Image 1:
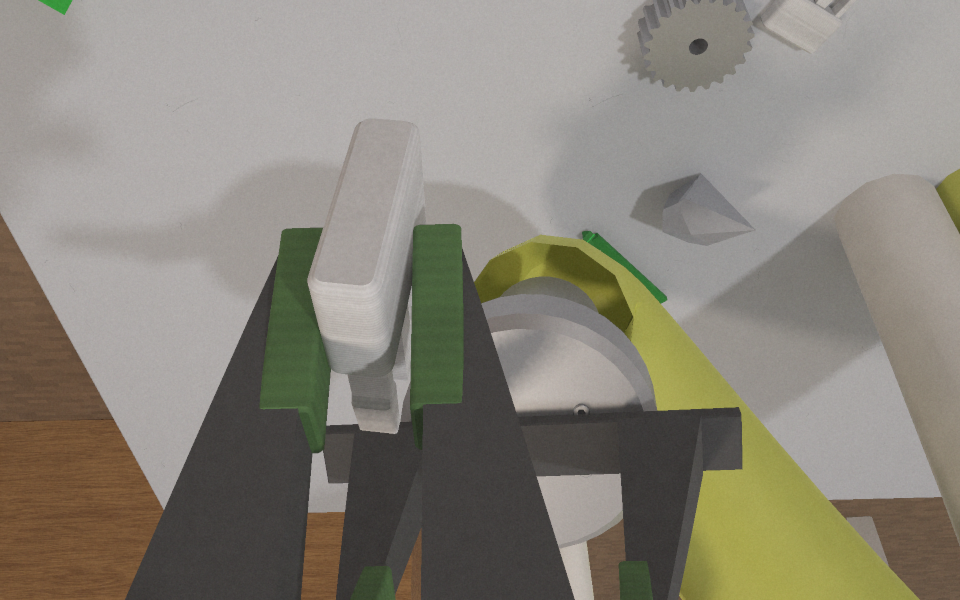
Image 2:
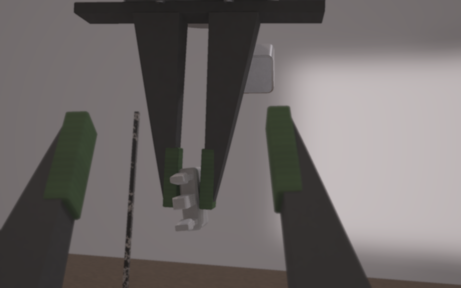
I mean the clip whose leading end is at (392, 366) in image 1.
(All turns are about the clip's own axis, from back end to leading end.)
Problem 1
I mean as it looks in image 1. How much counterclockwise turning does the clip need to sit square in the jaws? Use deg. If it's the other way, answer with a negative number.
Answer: 9
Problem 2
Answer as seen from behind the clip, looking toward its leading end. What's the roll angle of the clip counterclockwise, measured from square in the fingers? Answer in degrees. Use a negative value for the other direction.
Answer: -9
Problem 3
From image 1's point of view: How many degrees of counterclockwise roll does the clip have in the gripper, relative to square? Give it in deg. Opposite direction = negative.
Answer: -9
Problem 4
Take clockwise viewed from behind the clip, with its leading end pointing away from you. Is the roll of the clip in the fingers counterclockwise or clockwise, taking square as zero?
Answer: clockwise
